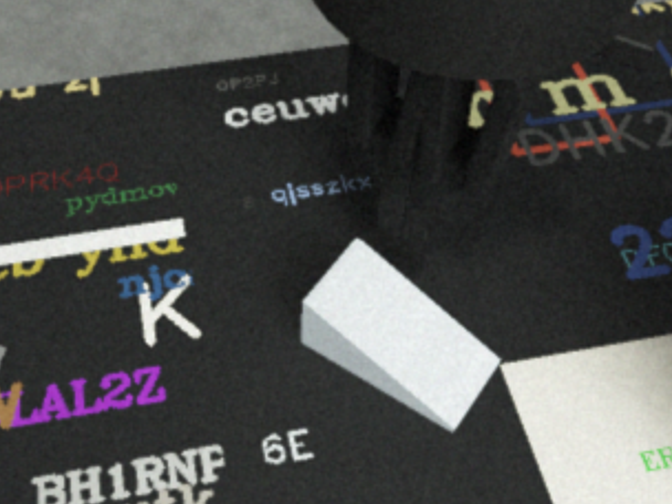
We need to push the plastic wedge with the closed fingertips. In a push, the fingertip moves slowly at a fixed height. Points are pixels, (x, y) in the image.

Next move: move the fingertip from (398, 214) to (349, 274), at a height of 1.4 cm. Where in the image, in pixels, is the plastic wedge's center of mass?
(382, 328)

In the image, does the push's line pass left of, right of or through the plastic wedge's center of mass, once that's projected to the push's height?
Left of it

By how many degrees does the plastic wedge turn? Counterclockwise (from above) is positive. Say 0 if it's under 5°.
20
